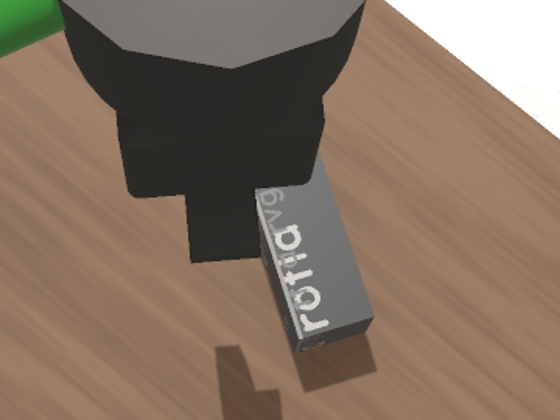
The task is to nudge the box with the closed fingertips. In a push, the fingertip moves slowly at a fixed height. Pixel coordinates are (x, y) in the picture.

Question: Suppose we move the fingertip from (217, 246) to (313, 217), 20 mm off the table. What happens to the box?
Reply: It slides, and turns clockwise by about 35° (seen from above).
